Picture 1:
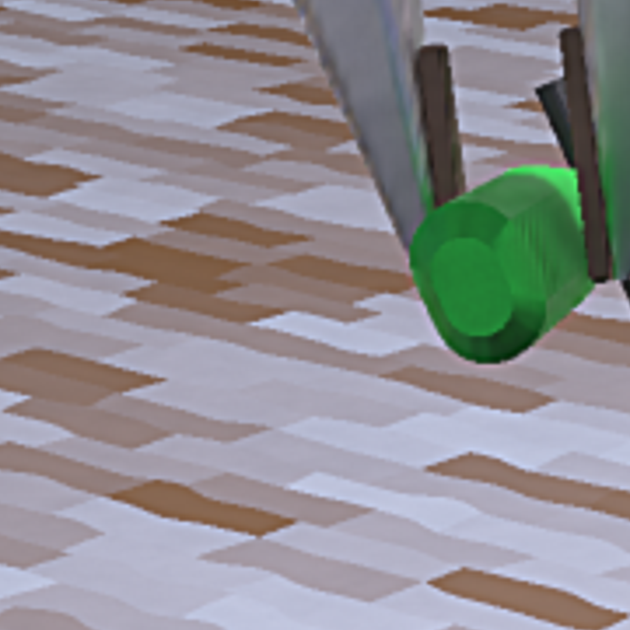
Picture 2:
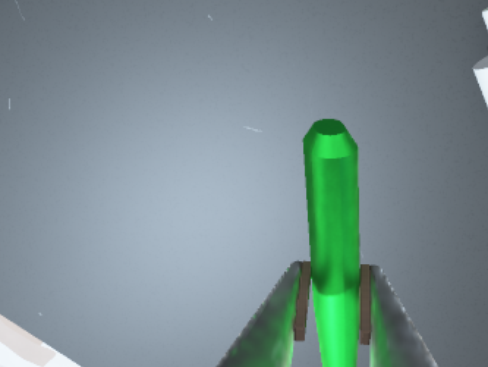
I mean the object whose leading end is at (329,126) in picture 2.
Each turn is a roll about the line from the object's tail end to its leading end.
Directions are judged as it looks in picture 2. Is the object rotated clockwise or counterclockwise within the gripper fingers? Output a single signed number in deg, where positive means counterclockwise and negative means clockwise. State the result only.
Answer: +17

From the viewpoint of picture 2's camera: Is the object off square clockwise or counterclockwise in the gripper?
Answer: Counterclockwise

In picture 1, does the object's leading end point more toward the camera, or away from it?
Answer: Toward
